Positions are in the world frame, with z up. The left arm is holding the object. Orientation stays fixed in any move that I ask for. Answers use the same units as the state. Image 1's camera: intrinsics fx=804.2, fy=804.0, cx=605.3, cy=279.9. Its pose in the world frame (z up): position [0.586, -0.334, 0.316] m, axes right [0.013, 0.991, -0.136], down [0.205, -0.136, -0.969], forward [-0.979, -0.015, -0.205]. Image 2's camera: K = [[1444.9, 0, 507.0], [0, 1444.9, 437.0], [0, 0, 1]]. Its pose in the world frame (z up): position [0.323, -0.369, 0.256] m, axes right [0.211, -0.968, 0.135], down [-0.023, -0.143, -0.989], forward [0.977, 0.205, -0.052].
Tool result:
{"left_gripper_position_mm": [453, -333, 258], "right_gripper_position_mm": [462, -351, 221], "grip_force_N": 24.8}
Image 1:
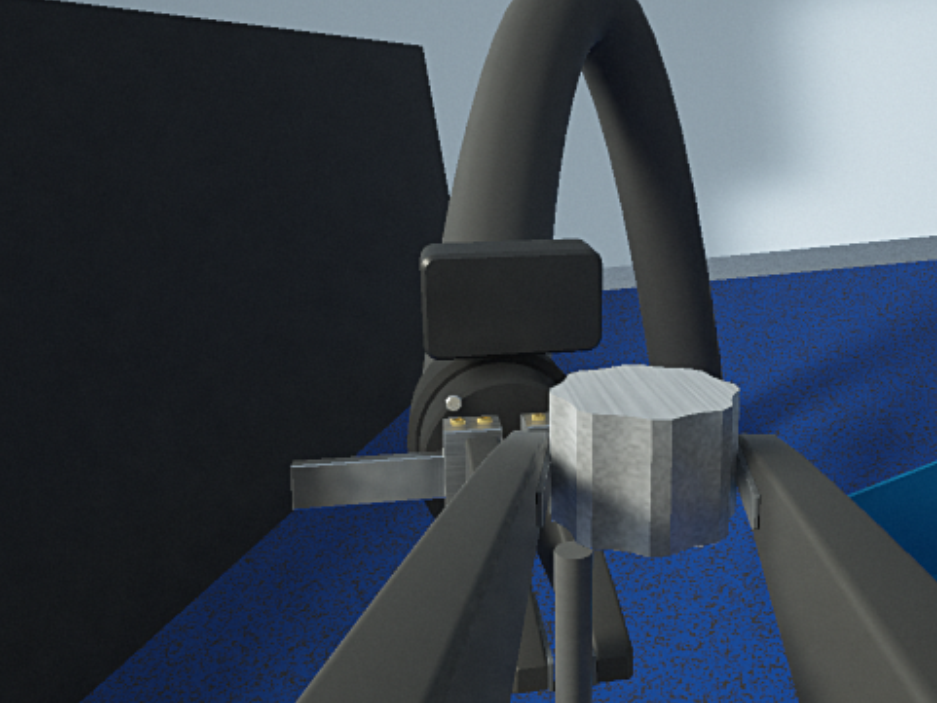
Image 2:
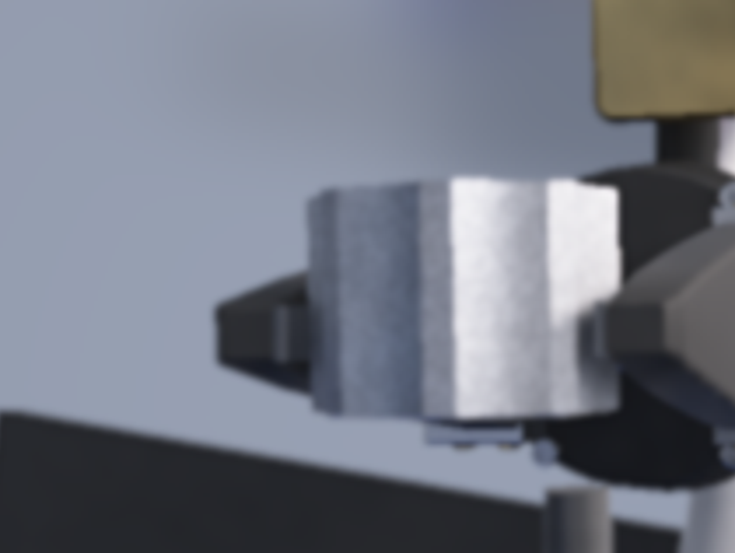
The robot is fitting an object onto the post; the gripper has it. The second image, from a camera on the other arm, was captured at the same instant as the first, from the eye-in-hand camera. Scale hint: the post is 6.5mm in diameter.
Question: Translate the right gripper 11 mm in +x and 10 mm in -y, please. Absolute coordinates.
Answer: [473, -361, 221]
